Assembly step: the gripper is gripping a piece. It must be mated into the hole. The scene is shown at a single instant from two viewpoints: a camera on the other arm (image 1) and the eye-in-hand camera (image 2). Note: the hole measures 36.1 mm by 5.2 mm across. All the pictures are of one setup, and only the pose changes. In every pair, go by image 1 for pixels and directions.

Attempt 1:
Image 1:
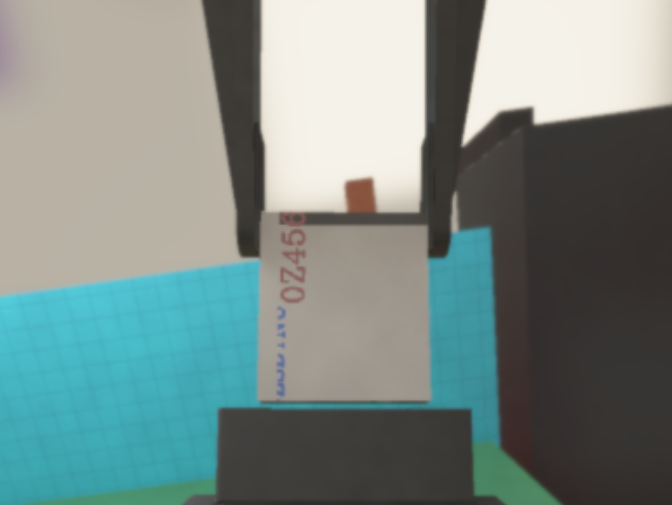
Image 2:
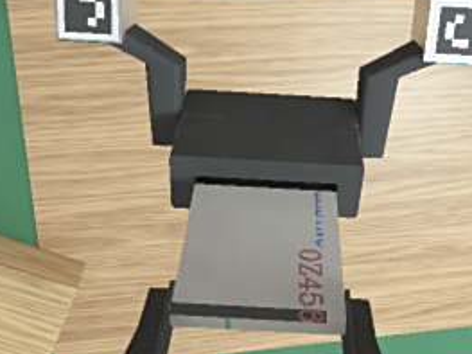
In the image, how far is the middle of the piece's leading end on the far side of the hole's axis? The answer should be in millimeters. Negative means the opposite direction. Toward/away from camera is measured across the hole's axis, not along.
0

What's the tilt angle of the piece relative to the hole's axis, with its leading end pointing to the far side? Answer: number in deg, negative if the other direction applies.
0

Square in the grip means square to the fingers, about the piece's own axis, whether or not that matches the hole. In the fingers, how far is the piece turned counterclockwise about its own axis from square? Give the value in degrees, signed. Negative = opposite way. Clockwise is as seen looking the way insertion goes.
0
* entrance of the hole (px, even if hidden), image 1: (343, 413)

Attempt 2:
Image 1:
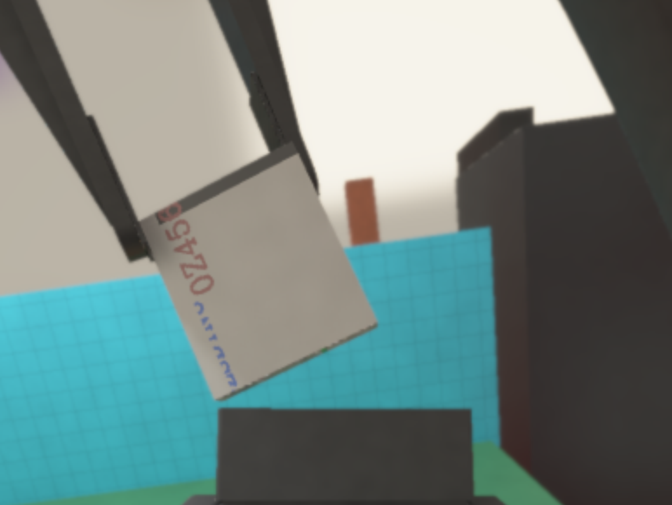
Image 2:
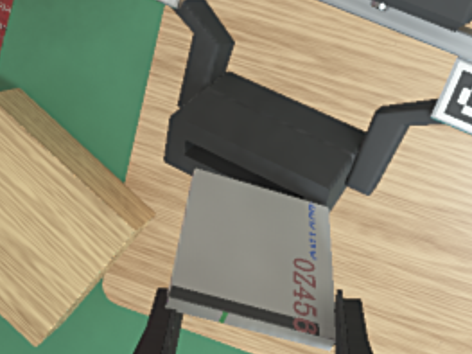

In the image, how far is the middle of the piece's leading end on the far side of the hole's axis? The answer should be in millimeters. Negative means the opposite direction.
-5

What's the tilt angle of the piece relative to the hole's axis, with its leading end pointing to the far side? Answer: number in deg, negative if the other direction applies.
0

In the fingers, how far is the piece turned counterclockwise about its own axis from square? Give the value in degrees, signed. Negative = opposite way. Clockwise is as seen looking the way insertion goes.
-17
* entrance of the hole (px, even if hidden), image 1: (343, 413)

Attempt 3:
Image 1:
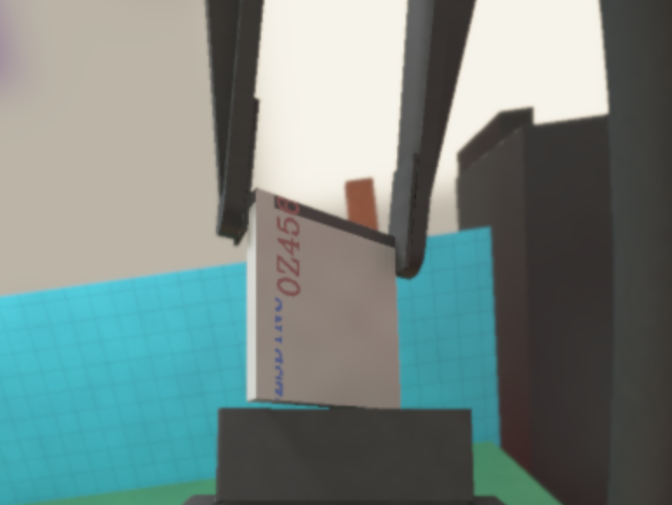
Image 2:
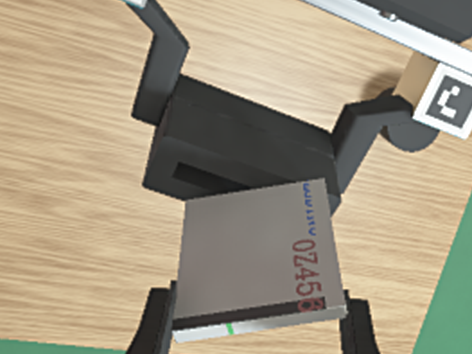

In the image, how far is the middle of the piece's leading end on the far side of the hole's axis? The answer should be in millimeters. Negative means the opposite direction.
-2

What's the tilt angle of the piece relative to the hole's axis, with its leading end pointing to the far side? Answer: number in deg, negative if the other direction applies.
0

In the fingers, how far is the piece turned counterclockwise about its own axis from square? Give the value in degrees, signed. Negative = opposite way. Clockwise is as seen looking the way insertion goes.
13
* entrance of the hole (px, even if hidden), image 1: (343, 413)

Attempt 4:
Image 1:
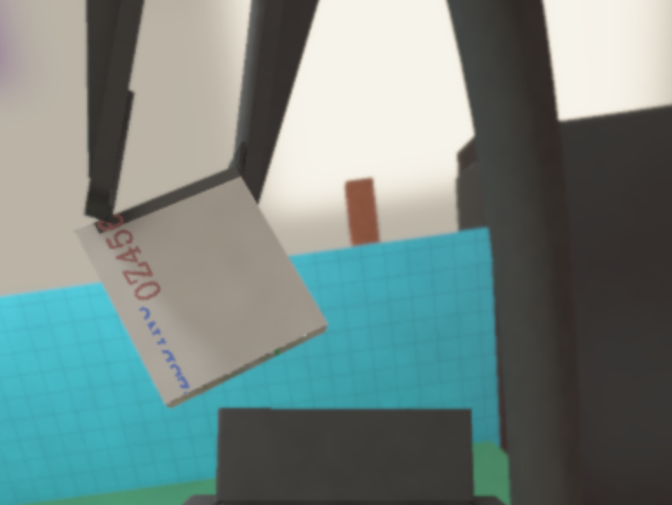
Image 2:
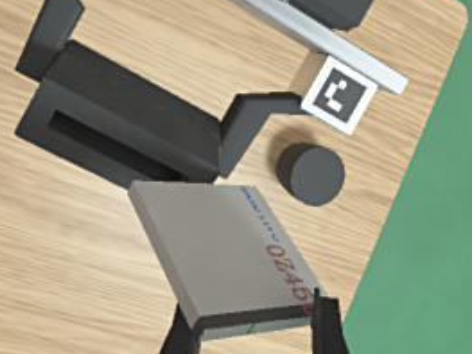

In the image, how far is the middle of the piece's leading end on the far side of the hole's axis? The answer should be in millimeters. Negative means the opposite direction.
-4

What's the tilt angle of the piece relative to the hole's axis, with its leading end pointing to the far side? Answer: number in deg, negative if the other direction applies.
-5

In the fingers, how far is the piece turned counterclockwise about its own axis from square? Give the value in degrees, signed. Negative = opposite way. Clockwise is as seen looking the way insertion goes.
-28
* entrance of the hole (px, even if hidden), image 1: (343, 413)
